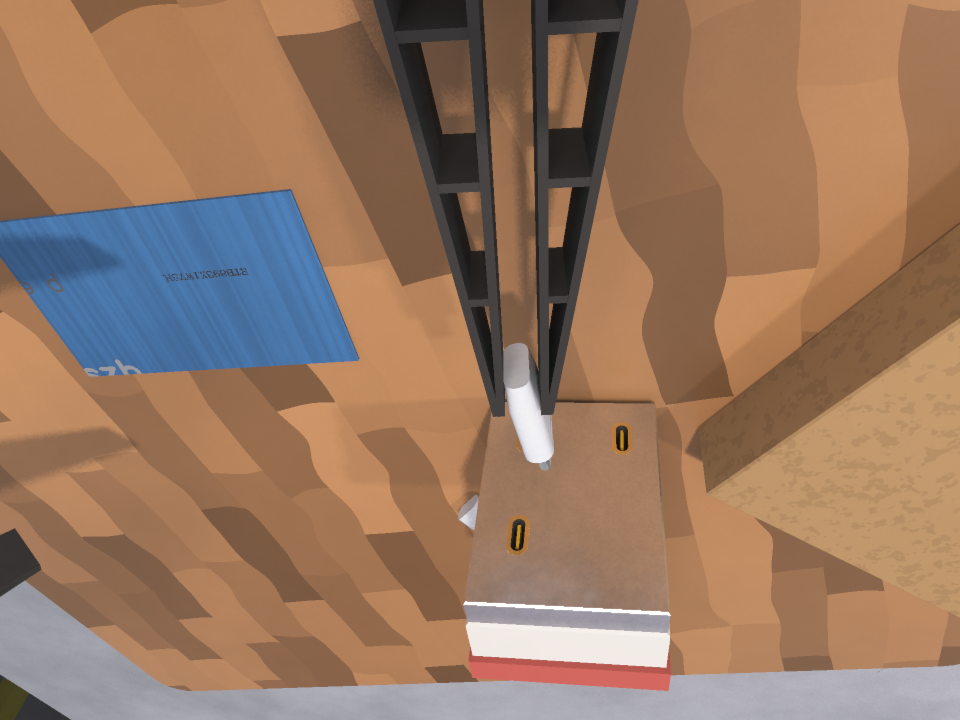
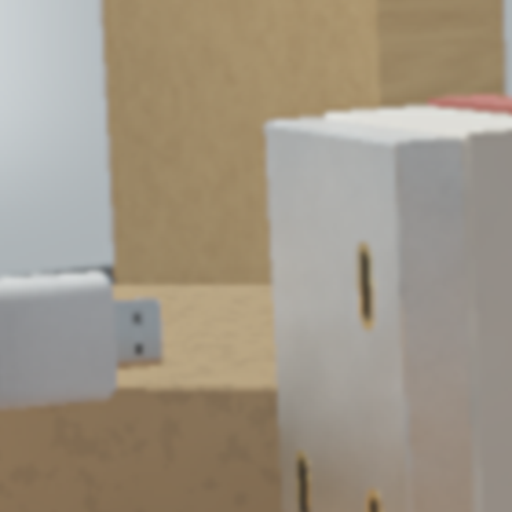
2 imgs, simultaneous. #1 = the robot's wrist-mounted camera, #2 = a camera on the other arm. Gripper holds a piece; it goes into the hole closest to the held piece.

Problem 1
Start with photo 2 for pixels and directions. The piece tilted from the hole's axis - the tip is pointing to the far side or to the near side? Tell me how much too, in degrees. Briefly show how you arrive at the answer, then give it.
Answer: If it were straight, the piece would be seen about 74° from end-on
It's seen about 65° from end-on
Its tail end leans 74 - 65 = 9° to the near side, so its tip points to the far side
Answer: far side, 9°
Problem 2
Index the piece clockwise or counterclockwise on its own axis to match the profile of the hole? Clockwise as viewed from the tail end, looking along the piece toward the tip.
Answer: clockwise
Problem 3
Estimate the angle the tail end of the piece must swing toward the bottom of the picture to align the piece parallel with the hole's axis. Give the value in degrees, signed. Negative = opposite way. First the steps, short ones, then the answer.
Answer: Tip at (158, 331)
10 mm back along its center line: (83, 337)
If it were straight, that would be at (79, 339)
The difference has a component of 1.8 px toward the top of the picture
At about 8.36 px/mm, that's 1.8 / 8.36 = 0.2 mm
Its tail end leans asin(0.2 / 10) = 1° that way, so its tip points toward the bottom of the picture
Answer: 1
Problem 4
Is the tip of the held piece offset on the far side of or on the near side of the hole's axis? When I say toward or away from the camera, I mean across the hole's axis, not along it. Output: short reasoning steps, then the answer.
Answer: Photo 2: tip at (158, 331), hole at (365, 285)
Photo 1: tip at (545, 455), hole at (518, 534)
Let g be the gap along the axis, d the offset away from photo 2's camera, and s the offset downward in photo 2
s ≈ 3.1 mm
In photo 2 it looks 25.6 mm out along the axis: 0.93 g + 0.37 d = 25.6
In photo 1 it looks 8.0 mm across the axis (right is positive): 1.0 d + 0.02 s = 8.0
Solving: g = 24.4 mm, d = 7.9 mm
Answer: far side
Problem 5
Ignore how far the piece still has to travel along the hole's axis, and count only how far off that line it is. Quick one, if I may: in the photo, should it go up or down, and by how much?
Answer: Up, 3.1 mm
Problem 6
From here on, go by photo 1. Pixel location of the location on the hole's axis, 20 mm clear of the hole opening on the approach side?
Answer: (511, 482)
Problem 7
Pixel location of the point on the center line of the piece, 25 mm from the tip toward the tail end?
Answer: (520, 379)
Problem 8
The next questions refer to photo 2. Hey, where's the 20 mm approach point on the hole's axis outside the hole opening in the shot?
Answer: (210, 300)
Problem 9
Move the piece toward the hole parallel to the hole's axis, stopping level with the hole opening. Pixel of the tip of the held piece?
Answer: (344, 312)
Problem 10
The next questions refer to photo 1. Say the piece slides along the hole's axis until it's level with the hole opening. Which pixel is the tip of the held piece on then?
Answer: (549, 520)
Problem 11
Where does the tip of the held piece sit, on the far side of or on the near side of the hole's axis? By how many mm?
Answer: far side, 3.2 mm
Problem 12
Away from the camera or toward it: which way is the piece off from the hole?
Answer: away
